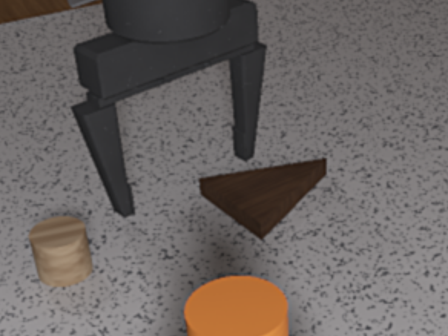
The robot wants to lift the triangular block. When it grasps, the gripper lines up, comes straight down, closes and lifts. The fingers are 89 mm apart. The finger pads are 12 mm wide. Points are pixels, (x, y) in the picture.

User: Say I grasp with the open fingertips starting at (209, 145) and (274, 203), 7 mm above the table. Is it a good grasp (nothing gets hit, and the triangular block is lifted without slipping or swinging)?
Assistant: No.
